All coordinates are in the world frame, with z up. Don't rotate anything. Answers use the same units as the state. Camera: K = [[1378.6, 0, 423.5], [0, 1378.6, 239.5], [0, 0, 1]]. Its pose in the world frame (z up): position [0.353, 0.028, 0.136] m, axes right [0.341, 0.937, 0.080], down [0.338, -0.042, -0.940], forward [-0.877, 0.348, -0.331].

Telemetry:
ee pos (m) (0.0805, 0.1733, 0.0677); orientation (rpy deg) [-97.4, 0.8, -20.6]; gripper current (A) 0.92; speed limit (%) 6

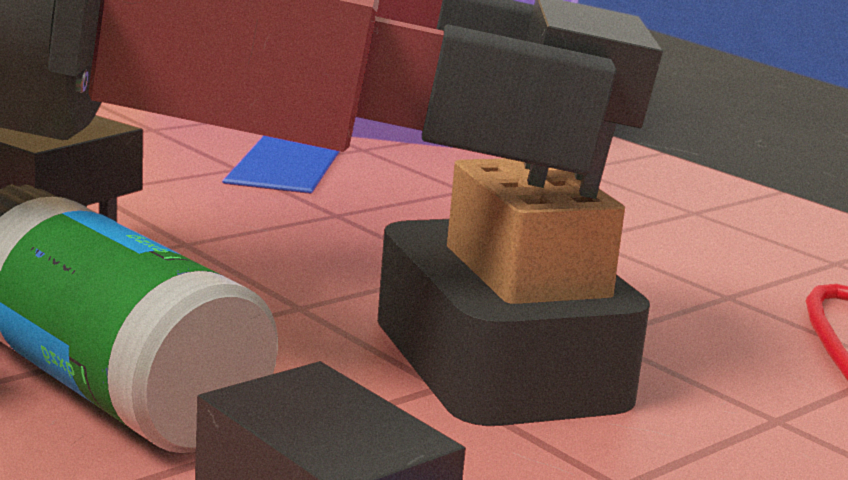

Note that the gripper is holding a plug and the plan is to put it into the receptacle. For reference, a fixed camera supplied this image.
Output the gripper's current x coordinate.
0.0805 m
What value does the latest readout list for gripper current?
0.92 A
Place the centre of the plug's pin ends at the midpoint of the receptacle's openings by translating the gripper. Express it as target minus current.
(0.0019, -0.0059, -0.0014)
